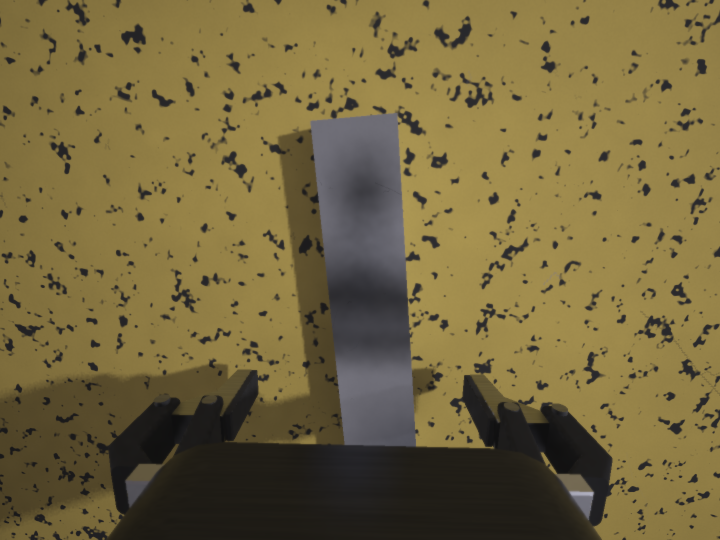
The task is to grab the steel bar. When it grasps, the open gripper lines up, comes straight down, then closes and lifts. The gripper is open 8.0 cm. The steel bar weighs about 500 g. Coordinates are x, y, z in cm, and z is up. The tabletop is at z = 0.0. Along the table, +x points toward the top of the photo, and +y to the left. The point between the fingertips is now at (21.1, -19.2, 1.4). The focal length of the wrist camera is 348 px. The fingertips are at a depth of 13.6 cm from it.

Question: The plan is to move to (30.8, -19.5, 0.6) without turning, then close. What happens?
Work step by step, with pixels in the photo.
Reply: Open fingertips: (255, 121) and (480, 124)
Their height above the table: 0.6 cm
Way in: clear.
The fingers overlap it by 0.6 cm from their tips.
Width at the pads: 2.9 cm
Once gripped, the pads press on it head-on.
Weight: about 500 g
Center of mass: (373, 354), 8.8 cm horizontally from the middle of where it's gripped
That's more twist than the pads can resist.
Answer: It swings in the fingers, since they grip too far from its center of mass.
